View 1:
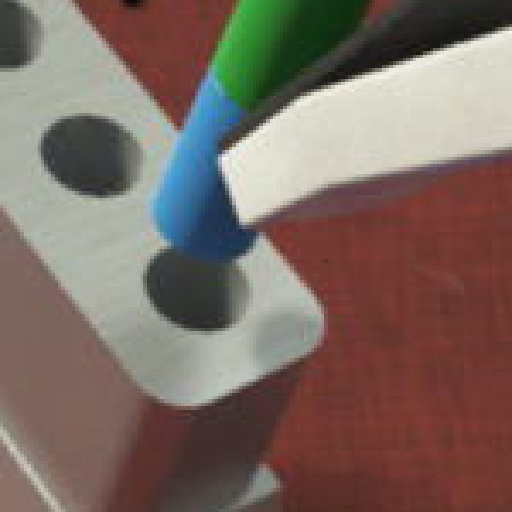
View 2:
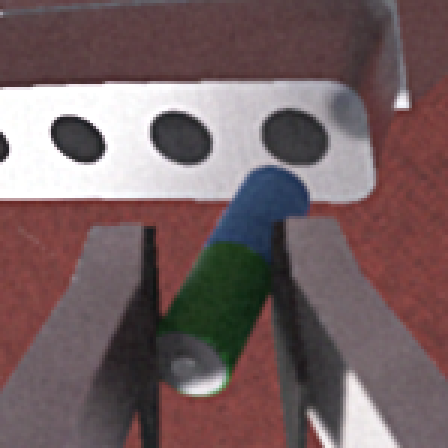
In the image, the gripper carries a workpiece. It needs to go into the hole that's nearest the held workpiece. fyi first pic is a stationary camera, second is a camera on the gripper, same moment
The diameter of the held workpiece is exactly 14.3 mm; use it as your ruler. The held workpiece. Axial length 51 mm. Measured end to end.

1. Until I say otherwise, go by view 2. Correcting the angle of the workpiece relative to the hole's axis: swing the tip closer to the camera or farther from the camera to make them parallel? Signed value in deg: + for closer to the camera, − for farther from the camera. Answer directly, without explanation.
4.9
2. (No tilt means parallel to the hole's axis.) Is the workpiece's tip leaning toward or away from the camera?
It's leaning away from the camera.
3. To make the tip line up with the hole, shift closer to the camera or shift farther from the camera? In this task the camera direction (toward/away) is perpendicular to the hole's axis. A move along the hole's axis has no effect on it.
Closer
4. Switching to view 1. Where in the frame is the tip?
(203, 222)
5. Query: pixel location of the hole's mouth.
(197, 287)
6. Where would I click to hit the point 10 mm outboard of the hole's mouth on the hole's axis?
(215, 241)
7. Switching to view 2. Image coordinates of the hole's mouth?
(294, 138)
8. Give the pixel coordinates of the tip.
(275, 195)
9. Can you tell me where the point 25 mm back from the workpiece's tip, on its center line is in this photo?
(236, 271)
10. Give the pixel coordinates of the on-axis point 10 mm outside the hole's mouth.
(282, 167)
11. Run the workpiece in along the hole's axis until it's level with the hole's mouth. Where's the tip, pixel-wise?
(293, 150)
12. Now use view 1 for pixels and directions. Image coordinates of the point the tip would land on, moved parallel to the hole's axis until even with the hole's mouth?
(176, 291)
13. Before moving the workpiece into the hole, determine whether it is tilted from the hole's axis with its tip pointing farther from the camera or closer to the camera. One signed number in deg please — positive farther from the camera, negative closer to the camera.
-5.6
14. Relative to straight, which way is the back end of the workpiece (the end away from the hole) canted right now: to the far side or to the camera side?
Far side
